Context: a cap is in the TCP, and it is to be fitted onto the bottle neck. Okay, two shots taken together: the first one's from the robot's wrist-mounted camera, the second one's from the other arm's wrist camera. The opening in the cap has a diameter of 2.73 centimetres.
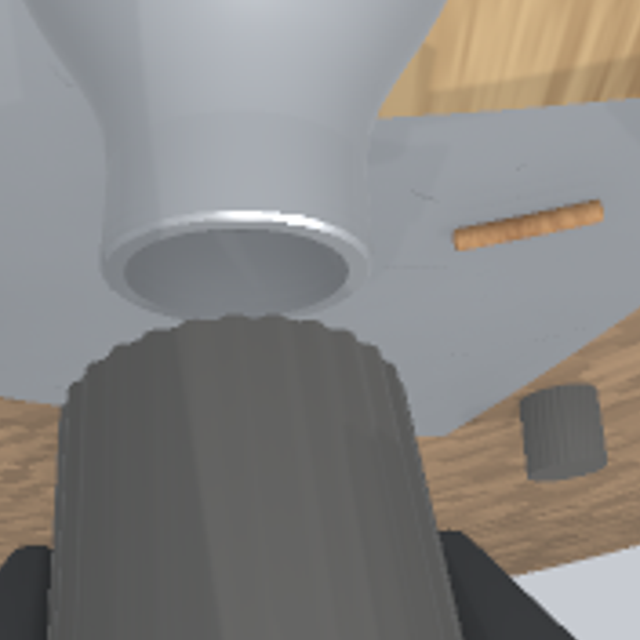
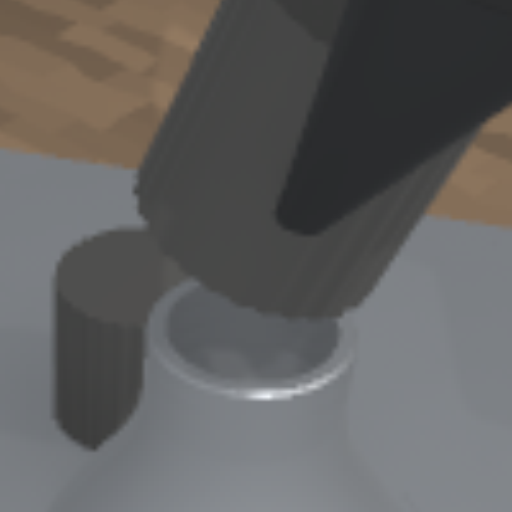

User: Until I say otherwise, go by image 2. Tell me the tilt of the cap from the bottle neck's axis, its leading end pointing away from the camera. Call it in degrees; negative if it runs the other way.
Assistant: 2
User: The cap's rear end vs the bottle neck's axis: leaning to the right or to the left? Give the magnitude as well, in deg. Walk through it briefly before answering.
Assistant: Leading end at [256, 226]
10 mm back along its center line: [294, 160]
If it were straight, that would be at [264, 152]
The difference has a component of 30.9 px to the right
At about 8.98 px/mm, that's 30.9 / 8.98 = 3.4 mm
Its rear end leans asin(3.4 / 10) = 20° that way, so its leading end points to the left
Answer: right, 20 deg
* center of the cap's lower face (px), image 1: [233, 424]
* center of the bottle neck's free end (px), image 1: [236, 277]
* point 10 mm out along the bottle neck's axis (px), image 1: [235, 374]
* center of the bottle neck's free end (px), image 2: [252, 327]
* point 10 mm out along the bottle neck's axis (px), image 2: [260, 260]
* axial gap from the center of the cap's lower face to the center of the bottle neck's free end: 14.7 mm
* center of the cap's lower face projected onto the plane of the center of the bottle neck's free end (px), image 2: [244, 327]
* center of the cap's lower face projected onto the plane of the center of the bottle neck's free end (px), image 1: [234, 281]
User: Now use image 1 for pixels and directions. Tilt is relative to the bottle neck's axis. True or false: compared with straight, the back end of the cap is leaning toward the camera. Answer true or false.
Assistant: true
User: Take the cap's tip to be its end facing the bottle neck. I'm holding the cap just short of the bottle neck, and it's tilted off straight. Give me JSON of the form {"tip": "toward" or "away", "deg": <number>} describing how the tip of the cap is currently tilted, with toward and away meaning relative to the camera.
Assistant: {"tip": "away", "deg": 20}
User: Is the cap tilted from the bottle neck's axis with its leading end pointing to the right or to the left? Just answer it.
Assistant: left
